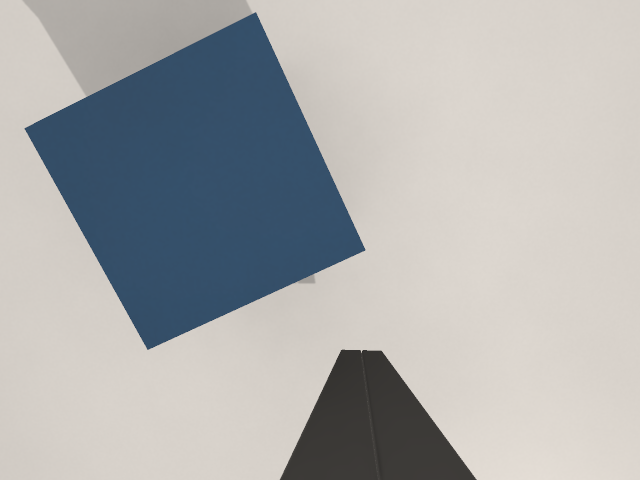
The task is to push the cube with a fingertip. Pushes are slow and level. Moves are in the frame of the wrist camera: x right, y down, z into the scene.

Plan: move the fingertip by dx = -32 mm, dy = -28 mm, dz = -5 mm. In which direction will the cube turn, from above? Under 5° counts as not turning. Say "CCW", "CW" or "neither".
CW

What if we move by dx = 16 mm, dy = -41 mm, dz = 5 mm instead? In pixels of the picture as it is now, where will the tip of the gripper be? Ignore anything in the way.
(427, 191)
